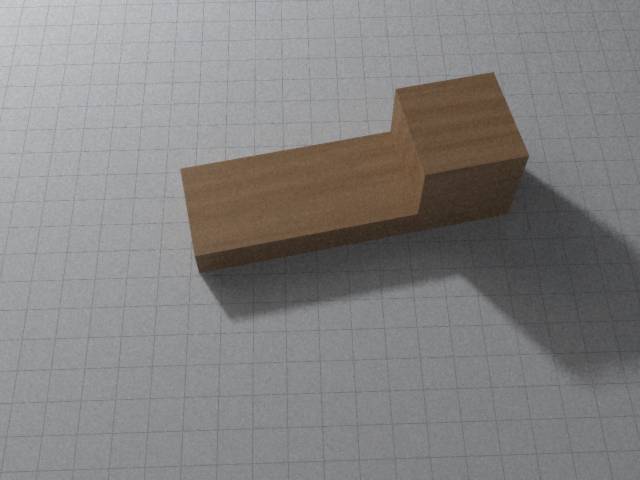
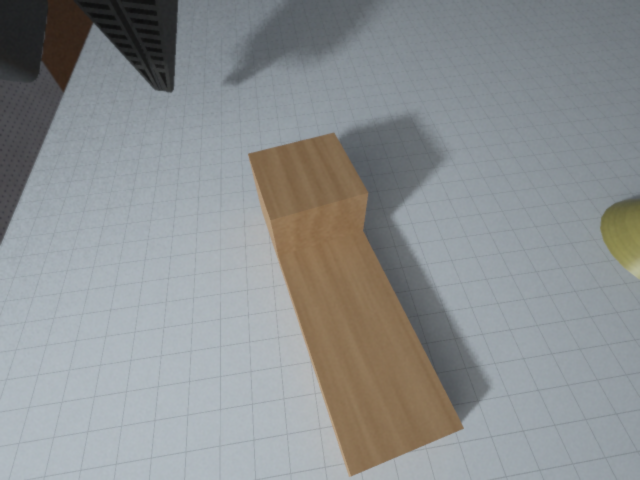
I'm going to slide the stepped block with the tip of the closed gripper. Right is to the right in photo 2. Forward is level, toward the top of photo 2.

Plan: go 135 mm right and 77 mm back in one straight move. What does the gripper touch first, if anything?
The stepped block
